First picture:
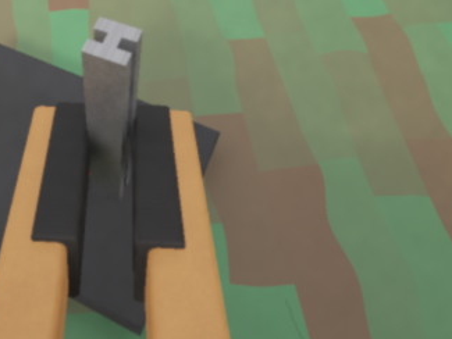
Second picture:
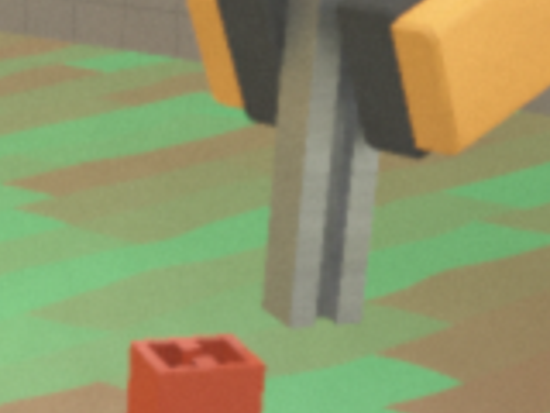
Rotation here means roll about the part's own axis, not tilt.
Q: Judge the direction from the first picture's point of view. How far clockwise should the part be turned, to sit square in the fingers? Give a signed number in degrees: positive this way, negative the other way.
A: -21
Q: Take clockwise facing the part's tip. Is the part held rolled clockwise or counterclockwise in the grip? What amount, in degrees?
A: Counterclockwise, 21°
